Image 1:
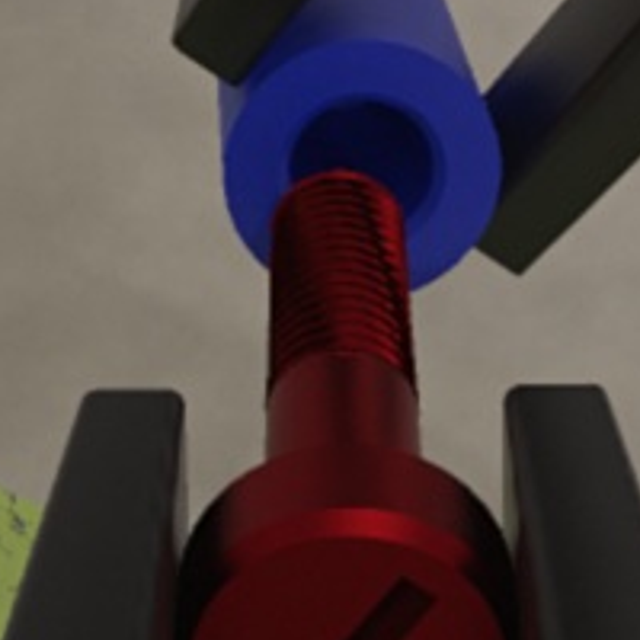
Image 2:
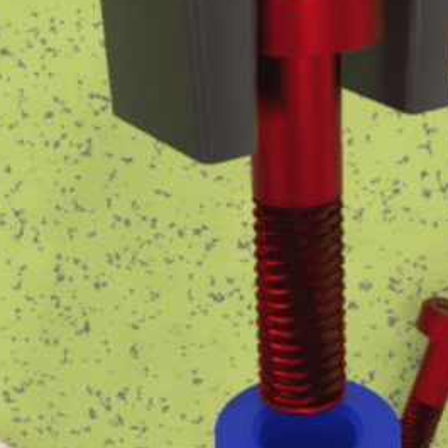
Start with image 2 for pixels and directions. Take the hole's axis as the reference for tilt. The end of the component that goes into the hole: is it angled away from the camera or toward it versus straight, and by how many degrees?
Toward the camera, 7.3°
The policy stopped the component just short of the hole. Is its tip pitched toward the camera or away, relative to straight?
Its tip is pitched toward the camera.
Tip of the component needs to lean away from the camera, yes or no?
Yes
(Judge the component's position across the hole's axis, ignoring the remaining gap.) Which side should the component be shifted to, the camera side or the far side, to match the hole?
The camera side, 3.9 mm.
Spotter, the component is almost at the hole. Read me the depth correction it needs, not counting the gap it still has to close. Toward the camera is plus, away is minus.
+3.9 mm
